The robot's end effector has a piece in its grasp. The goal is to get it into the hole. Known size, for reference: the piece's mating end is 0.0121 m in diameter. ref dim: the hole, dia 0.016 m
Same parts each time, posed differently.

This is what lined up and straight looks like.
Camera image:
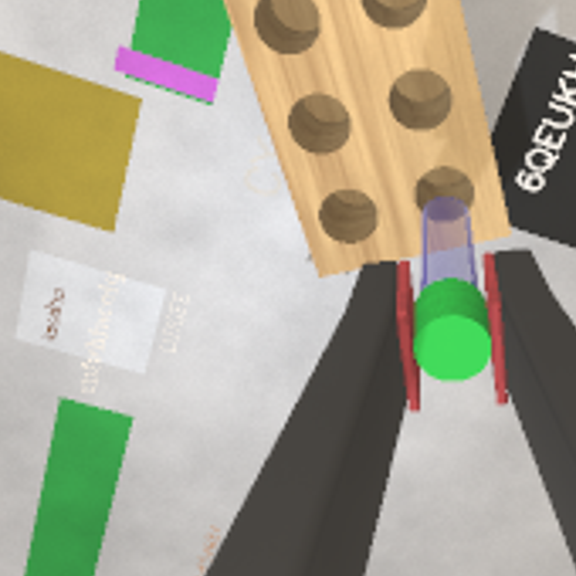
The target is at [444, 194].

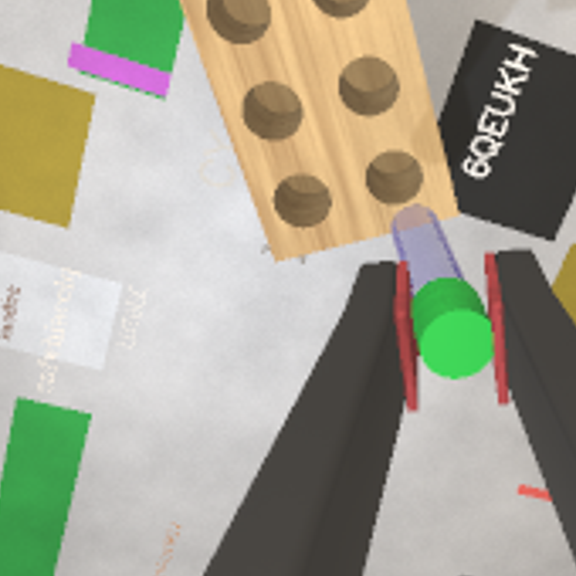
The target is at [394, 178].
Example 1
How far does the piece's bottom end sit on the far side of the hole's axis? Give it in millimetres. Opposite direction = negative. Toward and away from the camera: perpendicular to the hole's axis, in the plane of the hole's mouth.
4
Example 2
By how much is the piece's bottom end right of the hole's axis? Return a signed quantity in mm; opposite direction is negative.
4
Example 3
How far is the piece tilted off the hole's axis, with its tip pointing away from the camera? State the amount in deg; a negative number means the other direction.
1
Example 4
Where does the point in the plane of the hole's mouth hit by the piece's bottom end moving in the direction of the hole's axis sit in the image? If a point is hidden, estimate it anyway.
[409, 189]

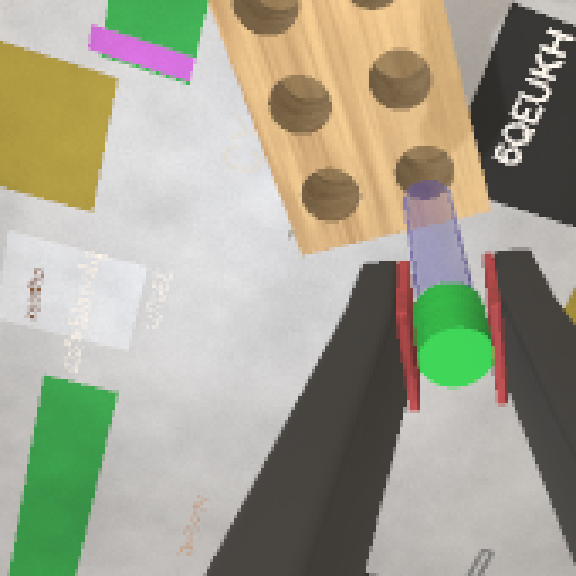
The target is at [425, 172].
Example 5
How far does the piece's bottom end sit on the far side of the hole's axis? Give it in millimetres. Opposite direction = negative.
-2
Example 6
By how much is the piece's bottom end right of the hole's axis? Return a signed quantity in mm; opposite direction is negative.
0
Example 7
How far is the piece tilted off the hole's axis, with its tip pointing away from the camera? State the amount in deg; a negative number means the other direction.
-4
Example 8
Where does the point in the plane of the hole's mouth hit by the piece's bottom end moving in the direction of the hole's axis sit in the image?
[424, 166]

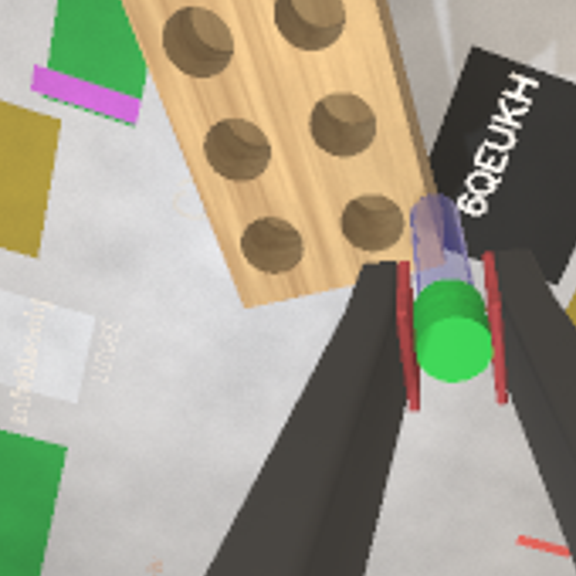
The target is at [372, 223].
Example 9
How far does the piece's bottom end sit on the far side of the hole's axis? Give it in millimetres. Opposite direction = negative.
-4
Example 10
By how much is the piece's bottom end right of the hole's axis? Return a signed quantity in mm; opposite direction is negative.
15
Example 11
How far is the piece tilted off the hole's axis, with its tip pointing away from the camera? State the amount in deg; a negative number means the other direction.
-1
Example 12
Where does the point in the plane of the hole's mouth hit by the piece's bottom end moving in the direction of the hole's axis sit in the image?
[434, 213]

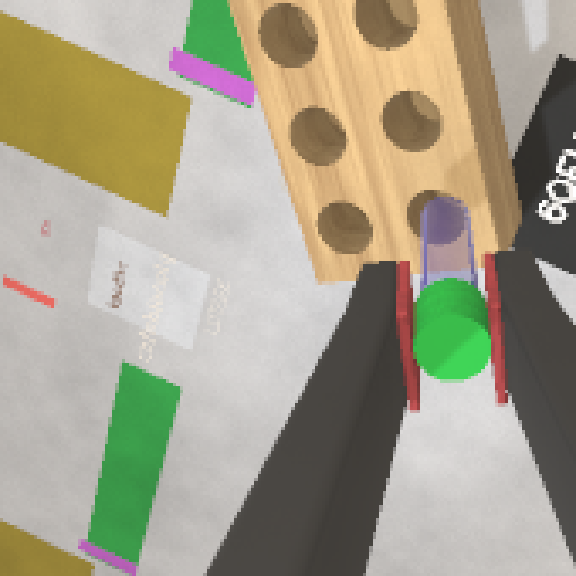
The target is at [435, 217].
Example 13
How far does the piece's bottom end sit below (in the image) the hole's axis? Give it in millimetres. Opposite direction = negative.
-5
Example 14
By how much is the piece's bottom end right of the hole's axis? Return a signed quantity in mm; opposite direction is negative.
5
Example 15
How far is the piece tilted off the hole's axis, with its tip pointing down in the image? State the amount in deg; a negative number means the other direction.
0
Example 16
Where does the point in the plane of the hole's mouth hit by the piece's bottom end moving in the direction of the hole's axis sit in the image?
[454, 202]

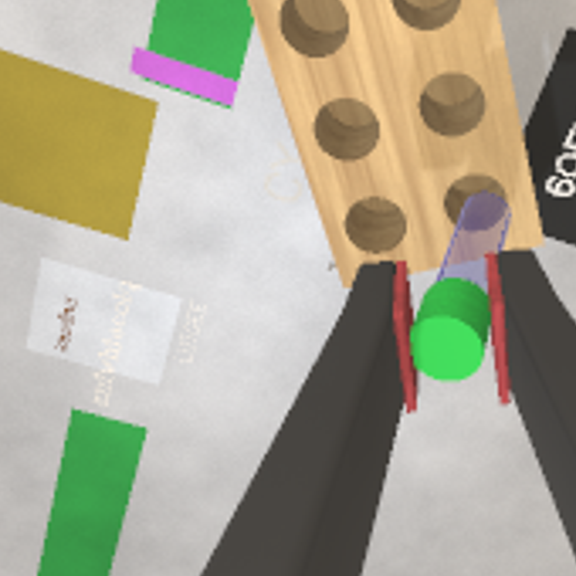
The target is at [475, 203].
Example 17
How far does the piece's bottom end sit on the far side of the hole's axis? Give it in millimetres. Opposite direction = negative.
1
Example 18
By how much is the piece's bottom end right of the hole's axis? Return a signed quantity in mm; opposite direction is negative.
2
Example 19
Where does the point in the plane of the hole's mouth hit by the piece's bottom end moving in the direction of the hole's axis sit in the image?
[485, 204]

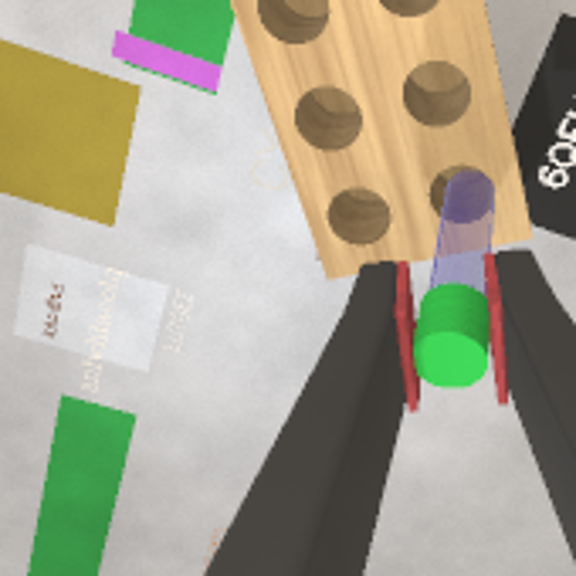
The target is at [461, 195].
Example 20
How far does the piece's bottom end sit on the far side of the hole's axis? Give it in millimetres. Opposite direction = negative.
-2
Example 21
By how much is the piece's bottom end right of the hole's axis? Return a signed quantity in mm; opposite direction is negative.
2
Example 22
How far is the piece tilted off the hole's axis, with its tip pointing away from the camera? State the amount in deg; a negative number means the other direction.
-8
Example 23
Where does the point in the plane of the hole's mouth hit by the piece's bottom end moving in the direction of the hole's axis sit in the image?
[470, 188]

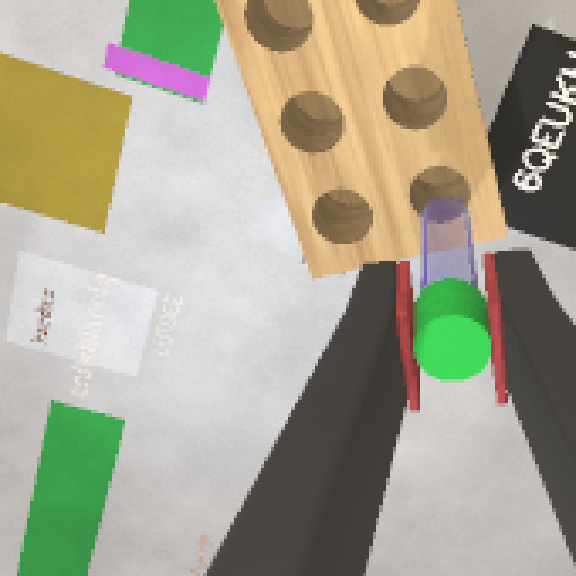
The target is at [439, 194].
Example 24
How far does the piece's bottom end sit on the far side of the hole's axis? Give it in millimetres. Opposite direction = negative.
2
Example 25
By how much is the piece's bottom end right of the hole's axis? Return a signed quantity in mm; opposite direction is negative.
1
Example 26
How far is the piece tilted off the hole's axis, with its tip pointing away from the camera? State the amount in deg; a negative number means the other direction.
0
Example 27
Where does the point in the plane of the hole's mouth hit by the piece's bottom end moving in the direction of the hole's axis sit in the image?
[444, 200]
